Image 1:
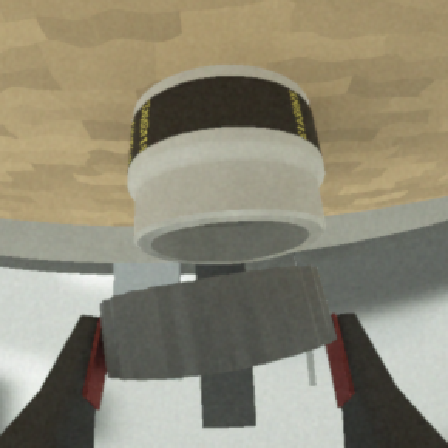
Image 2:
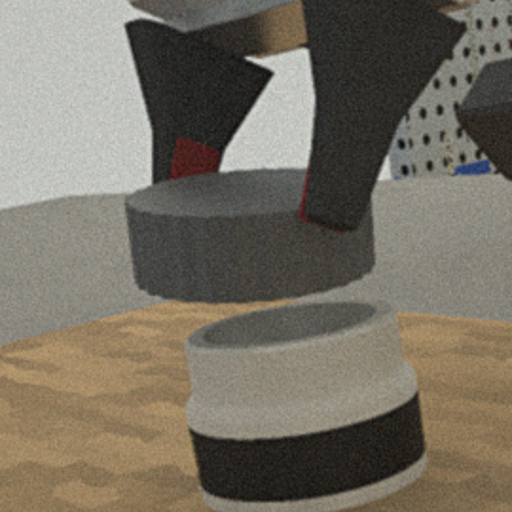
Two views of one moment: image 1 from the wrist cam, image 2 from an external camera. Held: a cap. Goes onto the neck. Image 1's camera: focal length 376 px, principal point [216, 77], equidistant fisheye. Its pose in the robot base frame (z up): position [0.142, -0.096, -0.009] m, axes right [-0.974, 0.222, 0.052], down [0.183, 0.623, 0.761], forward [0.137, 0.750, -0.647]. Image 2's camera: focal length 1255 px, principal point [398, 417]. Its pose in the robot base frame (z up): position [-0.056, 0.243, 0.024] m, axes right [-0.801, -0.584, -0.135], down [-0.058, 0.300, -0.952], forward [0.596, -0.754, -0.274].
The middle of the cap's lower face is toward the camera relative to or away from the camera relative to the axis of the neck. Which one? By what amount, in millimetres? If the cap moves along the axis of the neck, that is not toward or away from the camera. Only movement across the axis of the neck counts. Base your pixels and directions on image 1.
3 mm away
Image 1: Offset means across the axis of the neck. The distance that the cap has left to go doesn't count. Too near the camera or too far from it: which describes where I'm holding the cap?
Too far from it.
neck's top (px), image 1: [230, 245]
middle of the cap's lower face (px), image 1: [210, 295]
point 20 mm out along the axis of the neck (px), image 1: [235, 313]
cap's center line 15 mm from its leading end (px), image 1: [219, 345]
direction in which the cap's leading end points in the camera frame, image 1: [-0.18, -0.75, 0.64]
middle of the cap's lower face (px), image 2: [256, 270]
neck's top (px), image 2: [290, 322]
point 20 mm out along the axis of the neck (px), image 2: [277, 245]
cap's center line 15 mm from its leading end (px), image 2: [250, 212]
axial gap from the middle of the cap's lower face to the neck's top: 14 mm
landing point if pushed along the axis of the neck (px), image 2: [265, 323]
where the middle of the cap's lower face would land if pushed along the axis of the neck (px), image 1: [208, 249]
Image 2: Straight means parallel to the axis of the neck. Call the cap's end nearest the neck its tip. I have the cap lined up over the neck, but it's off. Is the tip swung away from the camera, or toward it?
Away from the camera.
